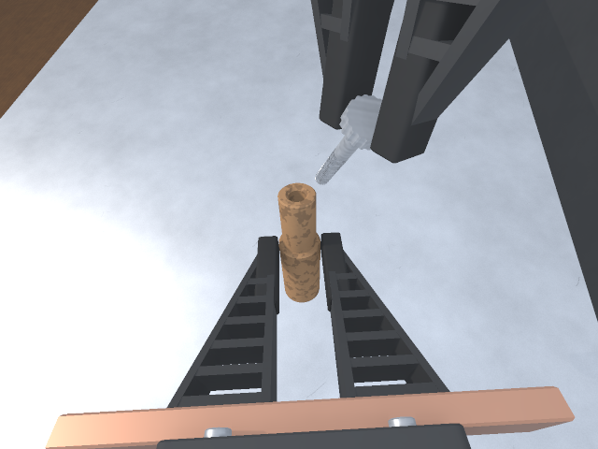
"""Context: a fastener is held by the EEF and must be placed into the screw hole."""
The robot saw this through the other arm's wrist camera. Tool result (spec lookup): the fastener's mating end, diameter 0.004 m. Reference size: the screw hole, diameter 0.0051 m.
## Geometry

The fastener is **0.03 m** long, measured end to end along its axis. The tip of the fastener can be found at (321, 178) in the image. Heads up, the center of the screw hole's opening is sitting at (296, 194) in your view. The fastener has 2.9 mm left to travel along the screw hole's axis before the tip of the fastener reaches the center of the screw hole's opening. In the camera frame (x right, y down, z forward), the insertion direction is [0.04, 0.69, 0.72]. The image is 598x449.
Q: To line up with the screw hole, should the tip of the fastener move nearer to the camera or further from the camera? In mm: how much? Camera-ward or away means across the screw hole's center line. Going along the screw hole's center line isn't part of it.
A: 3.1 mm nearer
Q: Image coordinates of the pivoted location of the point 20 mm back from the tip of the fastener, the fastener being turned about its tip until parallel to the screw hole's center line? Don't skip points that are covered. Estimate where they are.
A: (323, 108)
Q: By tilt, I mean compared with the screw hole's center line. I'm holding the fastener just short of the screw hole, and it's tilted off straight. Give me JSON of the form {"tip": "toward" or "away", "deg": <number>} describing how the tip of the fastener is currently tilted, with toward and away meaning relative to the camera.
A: {"tip": "away", "deg": 31}
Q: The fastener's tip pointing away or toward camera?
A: away
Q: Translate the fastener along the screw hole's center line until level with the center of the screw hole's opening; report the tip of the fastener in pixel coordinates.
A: (321, 186)
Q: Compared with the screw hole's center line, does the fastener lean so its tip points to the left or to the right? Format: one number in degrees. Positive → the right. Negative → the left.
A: -15
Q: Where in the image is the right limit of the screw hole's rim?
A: (305, 194)
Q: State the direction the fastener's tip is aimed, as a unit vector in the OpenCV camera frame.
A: [-0.22, 0.22, 0.95]
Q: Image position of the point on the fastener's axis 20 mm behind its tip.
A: (349, 144)
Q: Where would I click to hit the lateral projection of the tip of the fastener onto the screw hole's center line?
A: (296, 185)
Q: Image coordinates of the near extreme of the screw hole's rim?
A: (296, 200)
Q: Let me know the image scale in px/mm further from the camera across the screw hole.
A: 2.3
